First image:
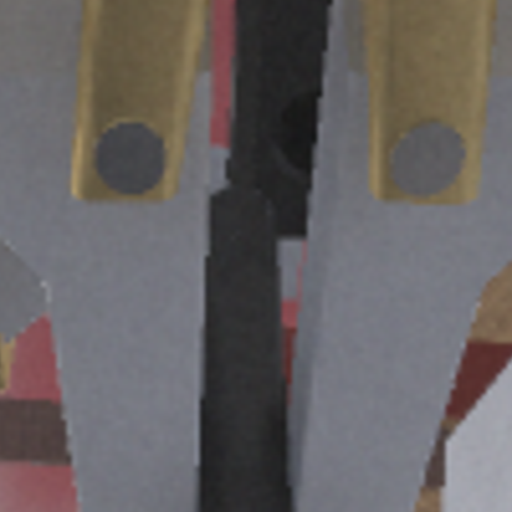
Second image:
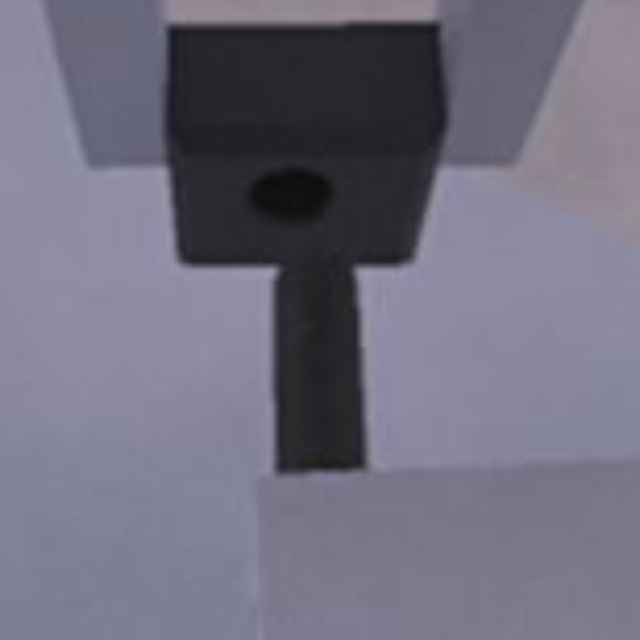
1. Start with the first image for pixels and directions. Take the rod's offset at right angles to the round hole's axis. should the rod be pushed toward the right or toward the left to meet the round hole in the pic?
toward the right

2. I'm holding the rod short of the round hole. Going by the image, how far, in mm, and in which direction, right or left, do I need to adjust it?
9 mm, right

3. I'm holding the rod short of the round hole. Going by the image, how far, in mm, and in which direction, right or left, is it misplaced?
9 mm, left

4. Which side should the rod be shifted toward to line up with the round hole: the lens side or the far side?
the far side
